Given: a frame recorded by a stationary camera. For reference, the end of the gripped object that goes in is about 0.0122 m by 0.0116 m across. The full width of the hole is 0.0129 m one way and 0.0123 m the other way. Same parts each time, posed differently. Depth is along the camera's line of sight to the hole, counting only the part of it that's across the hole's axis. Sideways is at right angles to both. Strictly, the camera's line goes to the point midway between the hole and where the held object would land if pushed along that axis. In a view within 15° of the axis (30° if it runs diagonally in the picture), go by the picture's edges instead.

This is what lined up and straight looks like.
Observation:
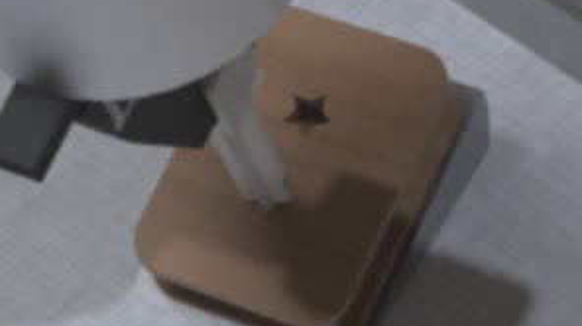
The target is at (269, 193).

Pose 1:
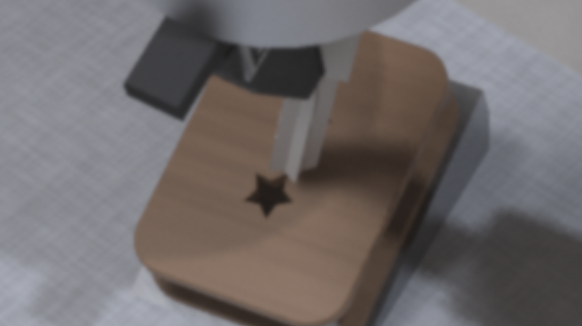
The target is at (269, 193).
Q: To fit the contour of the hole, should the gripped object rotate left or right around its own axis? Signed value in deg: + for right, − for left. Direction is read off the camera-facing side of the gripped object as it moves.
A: -15.0
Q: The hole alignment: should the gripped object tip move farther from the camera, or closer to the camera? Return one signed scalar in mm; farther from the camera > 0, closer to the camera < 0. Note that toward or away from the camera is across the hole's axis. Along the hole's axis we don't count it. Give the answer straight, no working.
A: -3.7
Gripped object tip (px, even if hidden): (291, 162)
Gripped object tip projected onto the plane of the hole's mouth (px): (293, 167)

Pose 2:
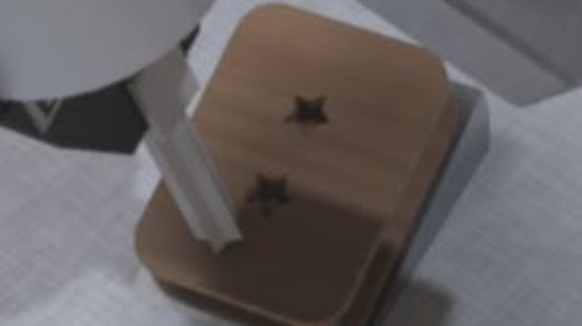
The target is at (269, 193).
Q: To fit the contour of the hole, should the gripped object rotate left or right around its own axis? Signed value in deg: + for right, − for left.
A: +1.0
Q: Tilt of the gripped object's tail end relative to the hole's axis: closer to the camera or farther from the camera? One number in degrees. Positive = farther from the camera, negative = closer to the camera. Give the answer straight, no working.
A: +9.9
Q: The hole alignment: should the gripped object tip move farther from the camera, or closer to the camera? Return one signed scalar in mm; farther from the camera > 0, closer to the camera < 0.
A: +4.2
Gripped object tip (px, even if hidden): (221, 232)
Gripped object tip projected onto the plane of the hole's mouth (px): (223, 235)

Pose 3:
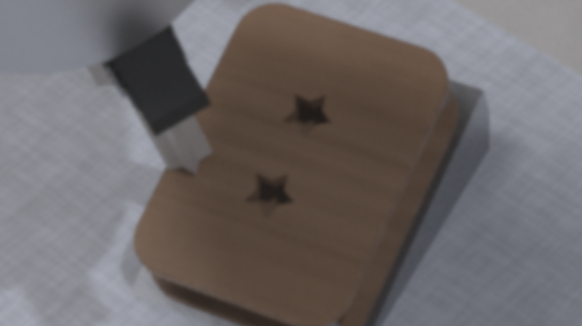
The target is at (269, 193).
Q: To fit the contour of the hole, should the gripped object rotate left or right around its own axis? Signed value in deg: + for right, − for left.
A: -25.7
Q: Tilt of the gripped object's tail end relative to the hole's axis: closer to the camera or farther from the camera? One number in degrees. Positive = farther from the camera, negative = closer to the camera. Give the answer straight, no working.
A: +0.5
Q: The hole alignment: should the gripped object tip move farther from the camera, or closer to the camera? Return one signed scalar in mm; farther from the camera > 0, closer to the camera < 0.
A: -20.0
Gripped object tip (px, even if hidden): (188, 155)
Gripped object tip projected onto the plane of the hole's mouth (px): (189, 157)

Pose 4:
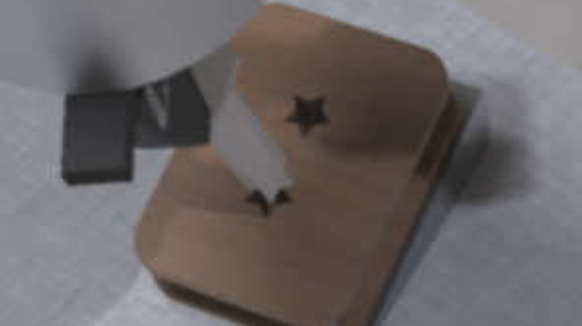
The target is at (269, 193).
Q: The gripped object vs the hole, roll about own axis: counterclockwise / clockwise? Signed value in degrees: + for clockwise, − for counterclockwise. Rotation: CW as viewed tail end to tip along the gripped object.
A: -4.9
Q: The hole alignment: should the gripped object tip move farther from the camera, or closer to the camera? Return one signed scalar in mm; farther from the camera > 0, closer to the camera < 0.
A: +2.4
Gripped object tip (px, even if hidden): (272, 179)
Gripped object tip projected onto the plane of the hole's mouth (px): (281, 197)

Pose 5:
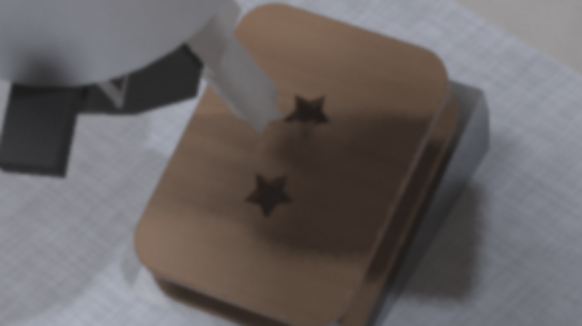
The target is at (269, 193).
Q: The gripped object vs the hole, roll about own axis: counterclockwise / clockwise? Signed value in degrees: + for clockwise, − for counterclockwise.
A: -0.7
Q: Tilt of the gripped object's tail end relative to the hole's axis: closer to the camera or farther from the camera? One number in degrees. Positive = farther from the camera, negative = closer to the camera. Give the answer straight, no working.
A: -5.3
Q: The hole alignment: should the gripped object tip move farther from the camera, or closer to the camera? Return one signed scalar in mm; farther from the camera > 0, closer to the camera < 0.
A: -13.0
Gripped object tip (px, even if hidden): (262, 110)
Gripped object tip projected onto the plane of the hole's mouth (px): (276, 139)

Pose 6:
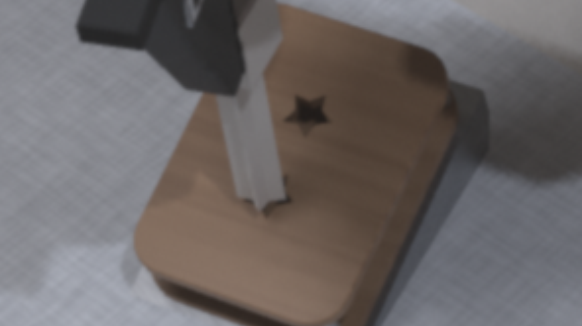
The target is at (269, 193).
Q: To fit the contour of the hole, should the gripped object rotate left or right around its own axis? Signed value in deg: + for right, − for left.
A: -1.0
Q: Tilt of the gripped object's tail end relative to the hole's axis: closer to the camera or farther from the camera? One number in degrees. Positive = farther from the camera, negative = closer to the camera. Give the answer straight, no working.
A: +7.4
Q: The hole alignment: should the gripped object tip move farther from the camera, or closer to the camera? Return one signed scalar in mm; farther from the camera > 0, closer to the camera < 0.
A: +1.0
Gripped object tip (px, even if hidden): (262, 192)
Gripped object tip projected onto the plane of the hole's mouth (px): (266, 199)

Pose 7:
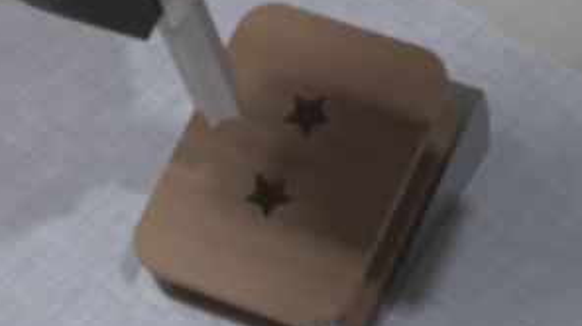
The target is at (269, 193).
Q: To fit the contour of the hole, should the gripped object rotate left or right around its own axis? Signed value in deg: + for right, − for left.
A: +12.1
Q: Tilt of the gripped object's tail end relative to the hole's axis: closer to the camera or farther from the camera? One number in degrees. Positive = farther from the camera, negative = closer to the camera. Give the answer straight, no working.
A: +1.8
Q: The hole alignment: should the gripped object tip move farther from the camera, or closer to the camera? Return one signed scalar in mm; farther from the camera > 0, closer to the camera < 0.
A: -11.2
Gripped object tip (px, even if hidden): (221, 106)
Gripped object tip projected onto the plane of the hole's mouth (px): (248, 159)
